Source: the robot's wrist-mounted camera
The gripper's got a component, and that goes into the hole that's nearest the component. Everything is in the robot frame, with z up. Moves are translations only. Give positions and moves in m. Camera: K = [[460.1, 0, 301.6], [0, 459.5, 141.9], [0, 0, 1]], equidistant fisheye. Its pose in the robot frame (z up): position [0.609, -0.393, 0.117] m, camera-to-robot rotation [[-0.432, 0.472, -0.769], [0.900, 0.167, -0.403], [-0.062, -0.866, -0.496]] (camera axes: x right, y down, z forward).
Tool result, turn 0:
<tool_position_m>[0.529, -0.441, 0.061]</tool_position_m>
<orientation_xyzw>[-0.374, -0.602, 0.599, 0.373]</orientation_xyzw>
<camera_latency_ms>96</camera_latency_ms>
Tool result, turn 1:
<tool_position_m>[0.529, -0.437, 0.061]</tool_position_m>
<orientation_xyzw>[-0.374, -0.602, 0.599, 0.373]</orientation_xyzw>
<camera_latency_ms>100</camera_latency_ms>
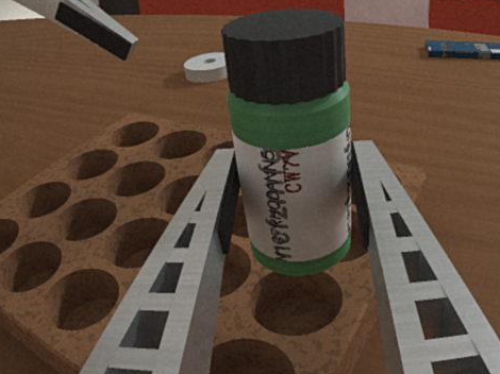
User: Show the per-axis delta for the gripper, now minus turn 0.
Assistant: [0.000, 0.004, 0.000]
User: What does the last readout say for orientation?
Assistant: [-0.374, -0.602, 0.599, 0.373]
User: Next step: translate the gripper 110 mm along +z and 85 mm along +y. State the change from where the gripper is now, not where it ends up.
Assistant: [0.000, 0.085, 0.110]
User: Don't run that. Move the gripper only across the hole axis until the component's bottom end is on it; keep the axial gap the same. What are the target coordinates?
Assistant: [0.532, -0.439, 0.061]
